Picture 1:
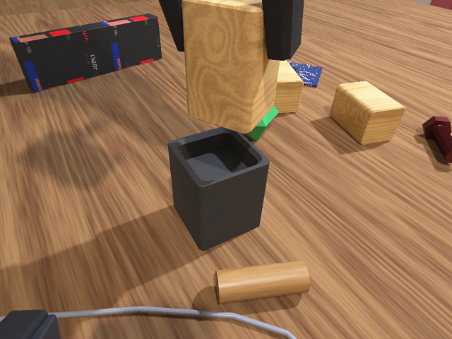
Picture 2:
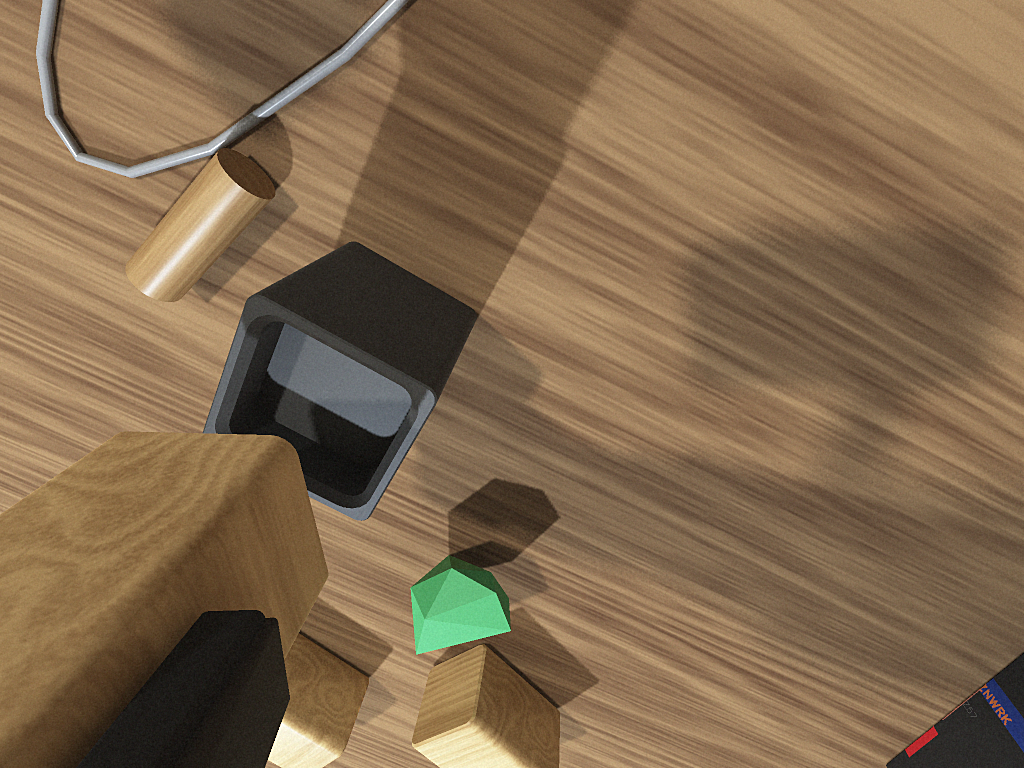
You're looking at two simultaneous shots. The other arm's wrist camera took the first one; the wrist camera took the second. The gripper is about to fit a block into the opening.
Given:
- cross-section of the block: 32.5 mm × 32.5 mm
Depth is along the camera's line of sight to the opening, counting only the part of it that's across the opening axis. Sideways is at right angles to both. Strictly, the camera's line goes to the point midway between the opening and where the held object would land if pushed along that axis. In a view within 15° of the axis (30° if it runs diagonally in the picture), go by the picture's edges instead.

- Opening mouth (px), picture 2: (313, 420)
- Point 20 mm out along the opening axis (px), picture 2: (263, 477)
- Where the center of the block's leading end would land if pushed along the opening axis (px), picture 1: (229, 150)
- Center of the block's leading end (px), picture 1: (231, 110)
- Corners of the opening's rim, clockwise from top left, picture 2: (262, 316), (415, 399), (355, 507), (219, 438)
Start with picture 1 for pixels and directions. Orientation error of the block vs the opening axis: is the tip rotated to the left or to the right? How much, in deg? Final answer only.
Right, 0.3 deg
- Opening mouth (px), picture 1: (217, 151)
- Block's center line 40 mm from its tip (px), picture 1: (236, 21)
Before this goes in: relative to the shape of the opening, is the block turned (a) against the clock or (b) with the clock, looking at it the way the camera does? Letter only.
a
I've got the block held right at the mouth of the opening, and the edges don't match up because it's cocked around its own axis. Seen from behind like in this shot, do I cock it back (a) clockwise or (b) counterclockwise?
a
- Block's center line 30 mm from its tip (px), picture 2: (86, 670)
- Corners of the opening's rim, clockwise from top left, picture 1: (175, 143), (228, 128), (261, 160), (203, 180)
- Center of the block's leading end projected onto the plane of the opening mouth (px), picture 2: (293, 435)
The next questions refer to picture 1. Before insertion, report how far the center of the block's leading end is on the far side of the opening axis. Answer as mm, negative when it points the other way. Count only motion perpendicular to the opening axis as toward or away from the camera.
1
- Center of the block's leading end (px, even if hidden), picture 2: (228, 509)
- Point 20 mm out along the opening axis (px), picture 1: (218, 118)
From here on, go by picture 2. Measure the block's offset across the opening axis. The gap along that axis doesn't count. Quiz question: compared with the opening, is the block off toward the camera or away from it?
Away from it
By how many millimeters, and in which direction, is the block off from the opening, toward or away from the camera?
7 mm away from the camera
